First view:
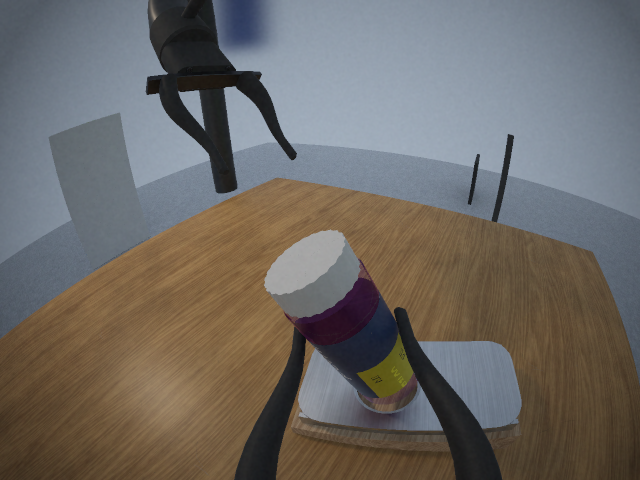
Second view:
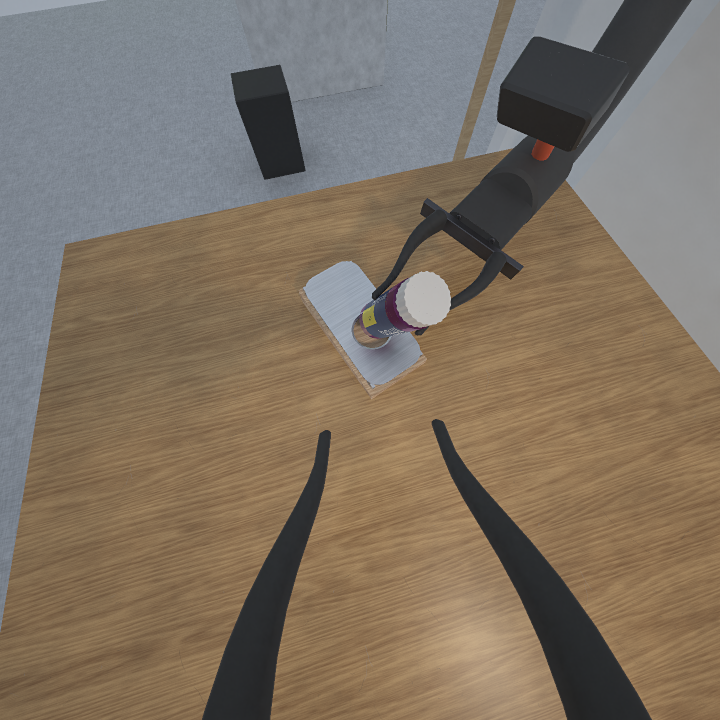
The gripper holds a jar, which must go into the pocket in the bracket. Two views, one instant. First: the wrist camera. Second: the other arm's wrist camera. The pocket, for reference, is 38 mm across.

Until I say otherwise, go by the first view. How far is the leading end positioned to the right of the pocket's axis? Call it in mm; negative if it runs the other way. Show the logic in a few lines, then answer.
Leading end at [389, 376], pocket at [387, 383]
Gap along the axis ≈ 15.5 mm
Pushed straight in, it lands at [388, 389]
Its miss has a component of 1.9 px right
Scale that way ≈ 1.63 px/mm
Offset = 1.9 / 1.63 = 1.2 mm
=> 1.2

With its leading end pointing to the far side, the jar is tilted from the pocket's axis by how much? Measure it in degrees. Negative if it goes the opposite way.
5

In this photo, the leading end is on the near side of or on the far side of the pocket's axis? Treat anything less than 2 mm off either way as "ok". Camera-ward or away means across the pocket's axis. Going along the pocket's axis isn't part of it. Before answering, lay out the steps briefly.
The first view: leading end at [389, 376], pocket at [387, 383]
The second view: leading end at [376, 320], pocket at [372, 329]
Let g be the gap along the axis, d the offset away from the first view's camera, and s the offset to the right in the first view
s ≈ 1.2 mm
In the first view it looks 4.0 mm out along the axis: 0.51 g + 0.86 d - 0.01 s = 4.0
In the second view it looks 9.8 mm out along the axis: 0.39 g - 0.67 d + 0.63 s = 9.8
Solving: g = 15.5 mm, d = -4.5 mm
=> near side

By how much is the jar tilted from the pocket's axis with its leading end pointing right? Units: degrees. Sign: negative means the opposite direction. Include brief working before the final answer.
Leading end at [389, 376]
50 mm back along its center line: [351, 326]
If it were straight, that would be at [393, 315]
The difference has a component of 41.2 px left
At about 2.28 px/mm, that's 41.2 / 2.28 = 18.1 mm
Its rear end leans asin(18.1 / 50) = 21° that way, so its leading end points right
=> 21

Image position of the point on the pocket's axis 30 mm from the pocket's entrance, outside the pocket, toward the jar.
[389, 355]

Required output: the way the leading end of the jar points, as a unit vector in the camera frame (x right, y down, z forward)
[0.48, 0.76, 0.45]

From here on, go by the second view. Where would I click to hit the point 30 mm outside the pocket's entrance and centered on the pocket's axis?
[374, 317]

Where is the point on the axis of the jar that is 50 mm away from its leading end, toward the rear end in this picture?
[399, 310]

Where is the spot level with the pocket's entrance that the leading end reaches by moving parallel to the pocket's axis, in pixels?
[375, 326]

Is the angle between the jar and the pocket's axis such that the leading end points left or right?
left

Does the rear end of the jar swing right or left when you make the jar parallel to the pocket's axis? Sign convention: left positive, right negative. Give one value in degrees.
19
